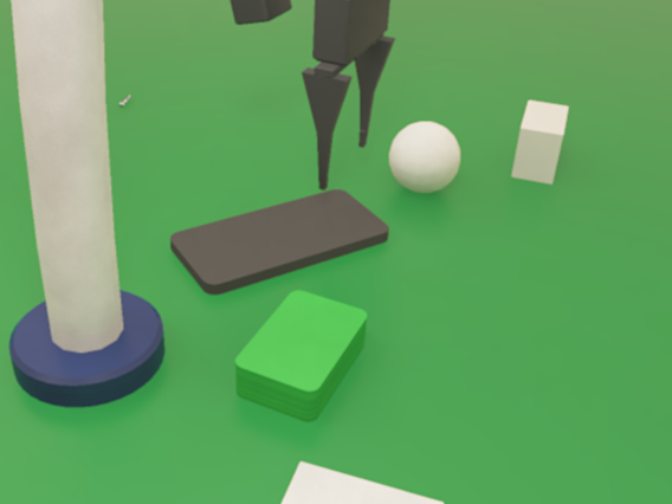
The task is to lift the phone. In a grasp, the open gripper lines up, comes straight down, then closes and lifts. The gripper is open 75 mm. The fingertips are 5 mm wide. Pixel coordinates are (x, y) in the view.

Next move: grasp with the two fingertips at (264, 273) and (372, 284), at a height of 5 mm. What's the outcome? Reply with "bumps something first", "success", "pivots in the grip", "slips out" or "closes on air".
bumps something first
